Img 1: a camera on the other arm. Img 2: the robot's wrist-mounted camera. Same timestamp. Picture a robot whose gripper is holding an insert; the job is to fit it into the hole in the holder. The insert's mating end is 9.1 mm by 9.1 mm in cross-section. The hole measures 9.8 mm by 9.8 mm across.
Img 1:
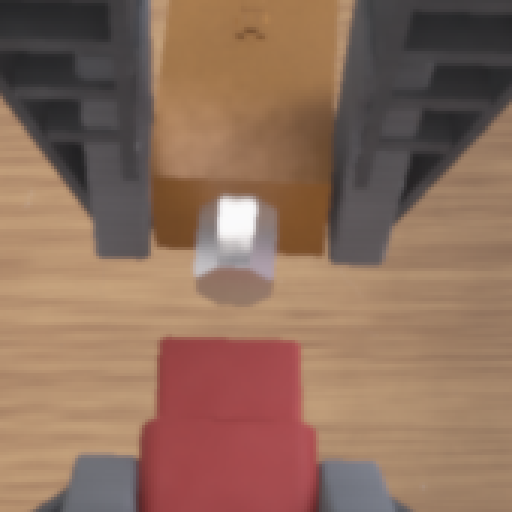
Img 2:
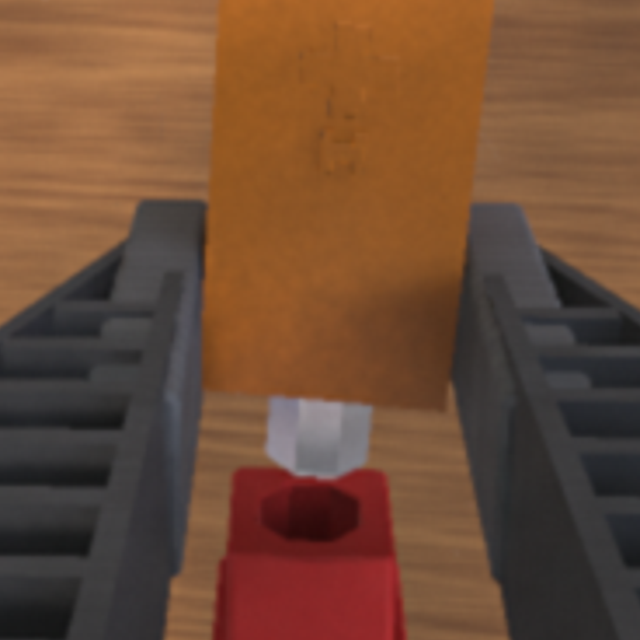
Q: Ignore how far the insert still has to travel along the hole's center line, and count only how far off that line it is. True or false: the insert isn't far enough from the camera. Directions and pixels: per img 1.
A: True
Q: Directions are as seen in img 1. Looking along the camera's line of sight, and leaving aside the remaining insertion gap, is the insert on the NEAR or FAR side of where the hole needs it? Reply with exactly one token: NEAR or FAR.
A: NEAR
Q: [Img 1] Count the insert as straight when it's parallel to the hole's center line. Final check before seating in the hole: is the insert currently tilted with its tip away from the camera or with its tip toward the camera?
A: It is tilted with its tip 2° away from the camera.
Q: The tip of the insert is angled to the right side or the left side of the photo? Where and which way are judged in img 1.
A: It is angled to the left side.
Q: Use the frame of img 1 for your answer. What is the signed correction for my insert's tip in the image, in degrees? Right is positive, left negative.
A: 3°
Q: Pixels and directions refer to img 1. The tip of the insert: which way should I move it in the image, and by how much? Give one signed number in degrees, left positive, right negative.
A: -3°
